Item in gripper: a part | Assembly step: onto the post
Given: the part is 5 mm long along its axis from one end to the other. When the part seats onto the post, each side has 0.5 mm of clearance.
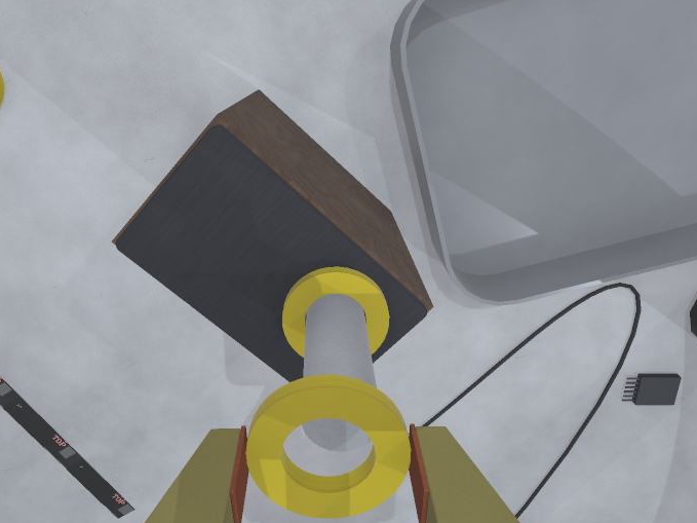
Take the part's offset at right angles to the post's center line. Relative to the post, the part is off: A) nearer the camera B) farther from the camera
A
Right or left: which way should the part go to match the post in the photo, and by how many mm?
Right, 4 mm
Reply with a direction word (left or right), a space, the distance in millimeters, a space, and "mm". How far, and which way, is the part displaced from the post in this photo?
left 4 mm
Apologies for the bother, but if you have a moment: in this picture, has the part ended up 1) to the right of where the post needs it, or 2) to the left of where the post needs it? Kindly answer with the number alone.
2
